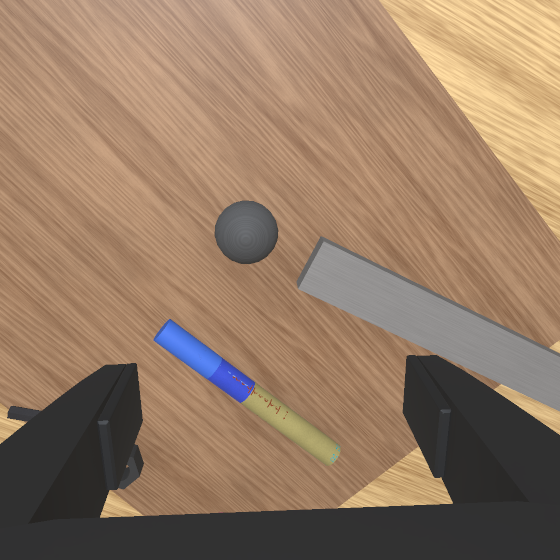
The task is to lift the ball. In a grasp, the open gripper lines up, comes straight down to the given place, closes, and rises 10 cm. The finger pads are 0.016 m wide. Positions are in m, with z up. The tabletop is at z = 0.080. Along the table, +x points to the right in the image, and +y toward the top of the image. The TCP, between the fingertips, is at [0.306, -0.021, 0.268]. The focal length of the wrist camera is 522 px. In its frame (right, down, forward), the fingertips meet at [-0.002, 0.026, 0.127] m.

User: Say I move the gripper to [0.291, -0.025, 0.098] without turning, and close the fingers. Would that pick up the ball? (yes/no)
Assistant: yes

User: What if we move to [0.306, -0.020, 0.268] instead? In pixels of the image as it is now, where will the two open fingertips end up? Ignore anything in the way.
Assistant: [139, 386] and [404, 378]

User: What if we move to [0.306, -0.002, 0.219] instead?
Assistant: [168, 260] and [368, 256]

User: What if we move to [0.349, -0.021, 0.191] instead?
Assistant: [297, 287] and [461, 283]

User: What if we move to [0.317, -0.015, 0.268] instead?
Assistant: [186, 368] and [452, 360]

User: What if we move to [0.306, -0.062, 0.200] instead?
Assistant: [186, 395] and [350, 390]

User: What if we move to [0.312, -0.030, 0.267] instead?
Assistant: [168, 419] and [424, 411]
